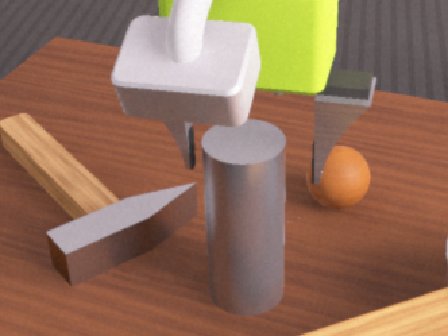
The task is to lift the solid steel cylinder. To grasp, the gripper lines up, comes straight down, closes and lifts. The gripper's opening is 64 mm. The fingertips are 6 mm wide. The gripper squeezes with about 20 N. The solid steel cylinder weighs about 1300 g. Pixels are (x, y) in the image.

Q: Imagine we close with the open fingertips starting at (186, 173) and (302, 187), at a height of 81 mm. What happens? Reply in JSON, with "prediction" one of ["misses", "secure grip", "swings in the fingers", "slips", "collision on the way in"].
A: {"prediction": "secure grip"}
